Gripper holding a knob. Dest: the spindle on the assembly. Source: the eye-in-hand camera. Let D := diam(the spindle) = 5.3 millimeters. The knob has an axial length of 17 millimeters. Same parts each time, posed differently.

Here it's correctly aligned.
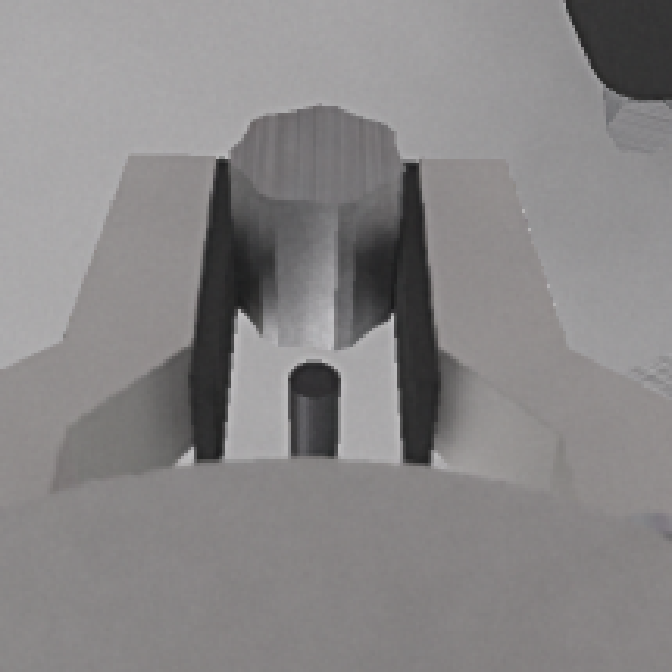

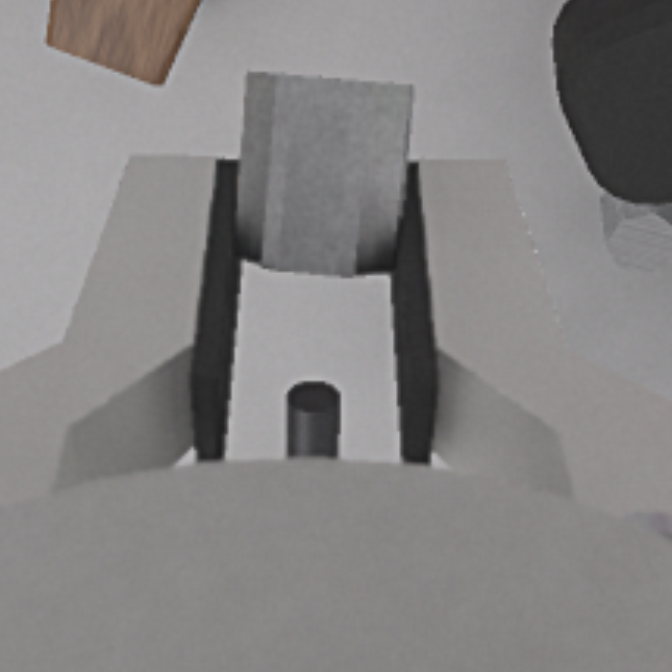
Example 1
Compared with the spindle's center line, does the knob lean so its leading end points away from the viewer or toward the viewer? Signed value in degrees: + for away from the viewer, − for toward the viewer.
-21

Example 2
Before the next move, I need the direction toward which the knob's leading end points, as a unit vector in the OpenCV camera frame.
[-0.09, 0.99, 0.14]

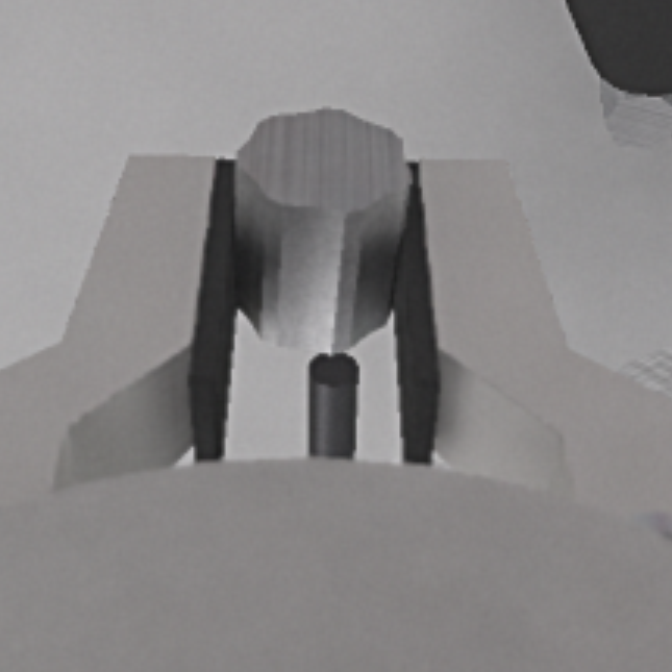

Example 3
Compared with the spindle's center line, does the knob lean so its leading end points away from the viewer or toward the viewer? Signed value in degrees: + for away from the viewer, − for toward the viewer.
2

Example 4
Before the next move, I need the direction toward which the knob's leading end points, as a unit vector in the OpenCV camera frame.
[-0.06, 0.76, 0.64]

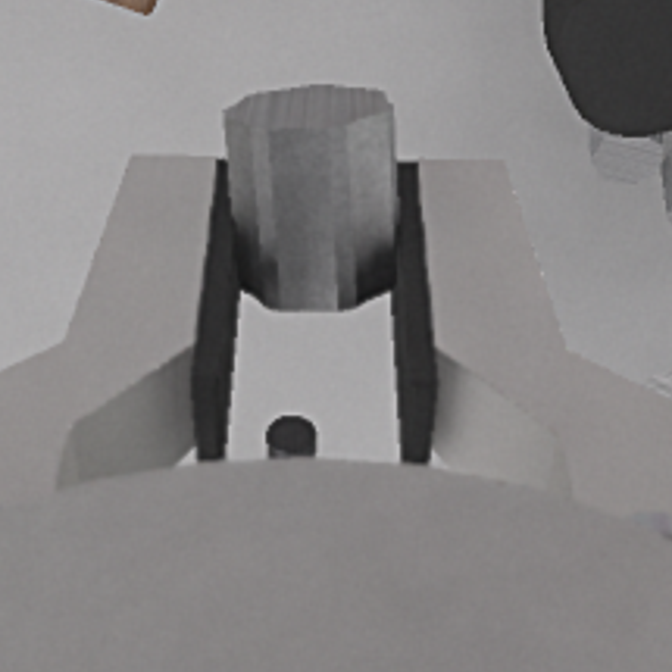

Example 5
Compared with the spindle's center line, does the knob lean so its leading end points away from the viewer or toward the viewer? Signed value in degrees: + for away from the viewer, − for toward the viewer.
-18

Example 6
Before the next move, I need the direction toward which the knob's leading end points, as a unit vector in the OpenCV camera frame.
[0.06, 0.93, 0.36]

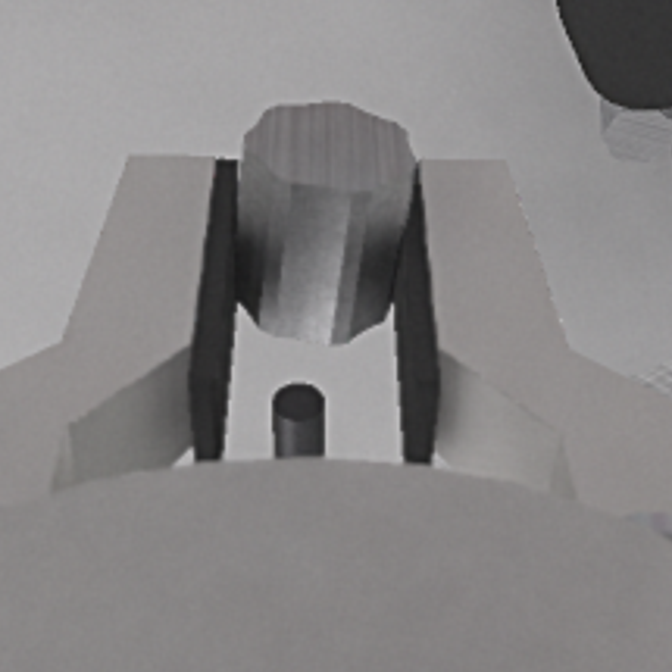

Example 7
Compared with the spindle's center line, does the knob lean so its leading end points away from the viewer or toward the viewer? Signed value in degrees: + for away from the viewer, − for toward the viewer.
-3

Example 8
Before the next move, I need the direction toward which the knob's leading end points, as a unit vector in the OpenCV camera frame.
[-0.10, 0.81, 0.57]
